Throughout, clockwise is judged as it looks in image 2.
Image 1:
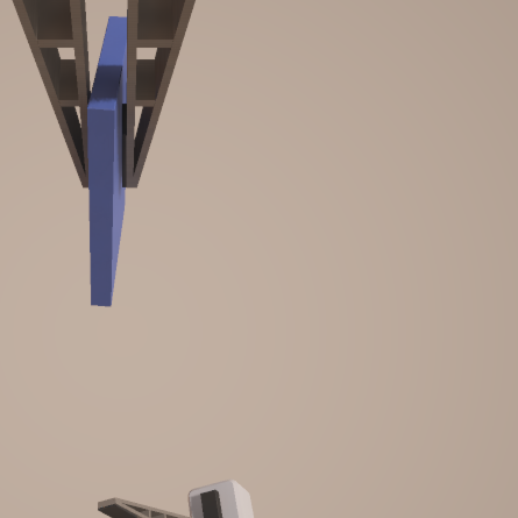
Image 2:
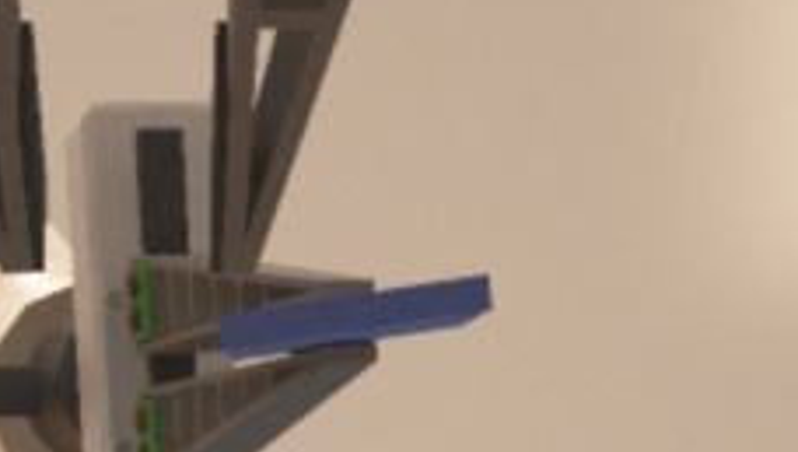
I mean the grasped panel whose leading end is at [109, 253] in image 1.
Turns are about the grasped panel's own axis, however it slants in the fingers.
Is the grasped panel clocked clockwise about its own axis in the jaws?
No
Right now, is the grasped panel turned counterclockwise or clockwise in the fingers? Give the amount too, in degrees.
Counterclockwise, 5°
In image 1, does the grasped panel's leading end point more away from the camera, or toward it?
Away
